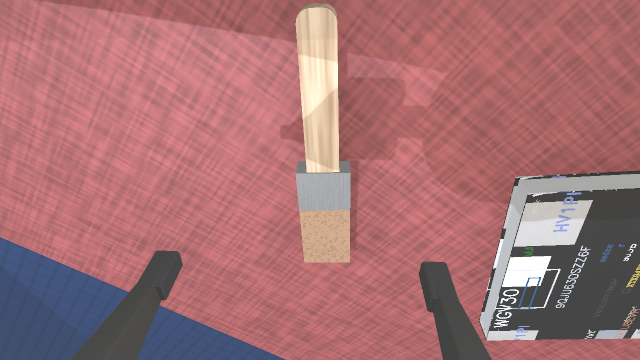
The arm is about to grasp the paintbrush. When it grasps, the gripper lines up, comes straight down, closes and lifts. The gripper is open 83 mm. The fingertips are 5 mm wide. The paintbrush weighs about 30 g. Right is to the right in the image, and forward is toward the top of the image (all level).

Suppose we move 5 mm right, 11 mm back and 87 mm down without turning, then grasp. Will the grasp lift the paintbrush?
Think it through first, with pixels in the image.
Open fingertips: (250, 158) and (396, 163)
Their height above the table: 4 mm
Way in: clear.
The fingers overlap it by 9 mm from their tips.
Width at the pads: 29 mm
Once gripped, the pads press on it about 5° from head-on.
Weight: about 30 g
Center of mass: (323, 169), 4 mm horizontally from the middle of where it's gripped
The pads can hold that.
Answer: Yes.

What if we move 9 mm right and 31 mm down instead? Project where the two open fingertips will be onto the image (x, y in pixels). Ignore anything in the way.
(229, 204) and (427, 211)

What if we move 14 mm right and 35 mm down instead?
(242, 199) and (436, 206)

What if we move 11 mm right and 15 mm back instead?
(218, 286) and (442, 296)

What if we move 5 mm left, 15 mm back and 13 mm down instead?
(189, 260) and (395, 268)

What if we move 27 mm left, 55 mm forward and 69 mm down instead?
(150, 46) and (344, 51)

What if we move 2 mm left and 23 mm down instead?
(196, 216) and (402, 224)

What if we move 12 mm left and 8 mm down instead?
(157, 241) and (382, 251)

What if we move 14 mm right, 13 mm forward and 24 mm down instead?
(232, 188) and (450, 196)
